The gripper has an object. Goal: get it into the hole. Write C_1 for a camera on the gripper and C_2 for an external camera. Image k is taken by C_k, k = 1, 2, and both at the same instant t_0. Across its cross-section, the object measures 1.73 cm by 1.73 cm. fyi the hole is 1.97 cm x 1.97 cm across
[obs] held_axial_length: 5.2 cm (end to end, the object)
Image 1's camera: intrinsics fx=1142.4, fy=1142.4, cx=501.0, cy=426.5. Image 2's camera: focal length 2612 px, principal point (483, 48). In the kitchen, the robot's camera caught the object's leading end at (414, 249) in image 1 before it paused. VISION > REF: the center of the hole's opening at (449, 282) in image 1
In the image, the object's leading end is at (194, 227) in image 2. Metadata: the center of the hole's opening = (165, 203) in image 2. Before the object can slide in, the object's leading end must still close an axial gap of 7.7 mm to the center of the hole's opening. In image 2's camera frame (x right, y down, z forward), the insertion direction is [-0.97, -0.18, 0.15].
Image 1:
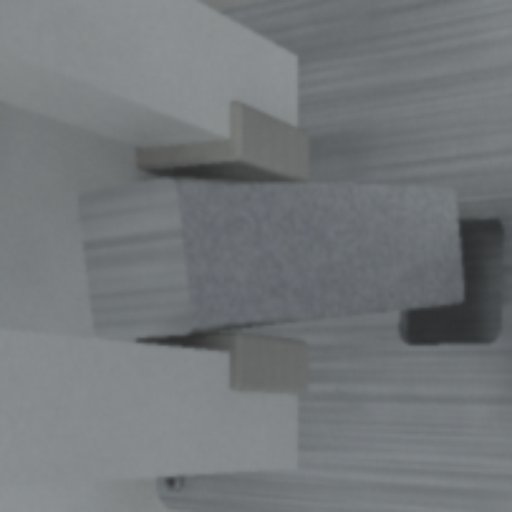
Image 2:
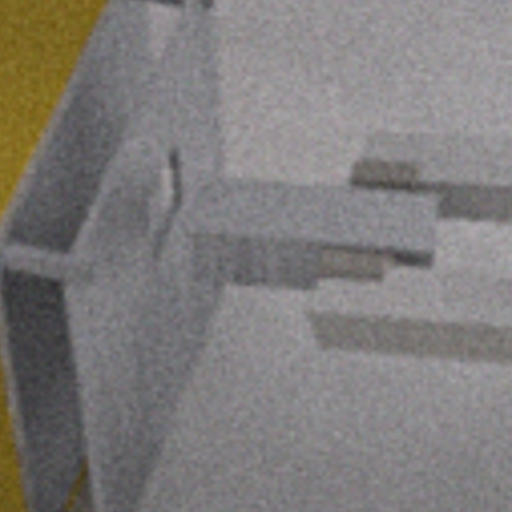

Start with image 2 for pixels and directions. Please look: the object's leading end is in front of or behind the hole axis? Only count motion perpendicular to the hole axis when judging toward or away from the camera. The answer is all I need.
In front

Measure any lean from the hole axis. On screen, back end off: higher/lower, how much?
Higher, 6°

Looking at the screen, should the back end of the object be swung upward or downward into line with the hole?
downward

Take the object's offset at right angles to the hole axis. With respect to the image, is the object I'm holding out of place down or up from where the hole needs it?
down

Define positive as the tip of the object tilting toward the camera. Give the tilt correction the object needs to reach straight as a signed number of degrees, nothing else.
-6

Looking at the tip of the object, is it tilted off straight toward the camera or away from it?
Toward

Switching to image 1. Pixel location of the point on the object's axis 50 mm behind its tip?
(150, 261)

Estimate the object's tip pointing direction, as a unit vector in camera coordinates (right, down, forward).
[0.55, -0.15, 0.82]

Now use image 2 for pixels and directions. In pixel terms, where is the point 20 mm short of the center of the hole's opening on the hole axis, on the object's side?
(253, 220)

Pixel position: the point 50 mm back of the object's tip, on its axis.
(423, 246)

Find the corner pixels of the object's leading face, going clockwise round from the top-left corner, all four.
(198, 171), (201, 222), (189, 283), (186, 233)

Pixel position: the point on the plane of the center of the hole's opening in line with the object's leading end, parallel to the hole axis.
(160, 221)

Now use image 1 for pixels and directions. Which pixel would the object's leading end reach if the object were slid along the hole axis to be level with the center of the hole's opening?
(443, 256)
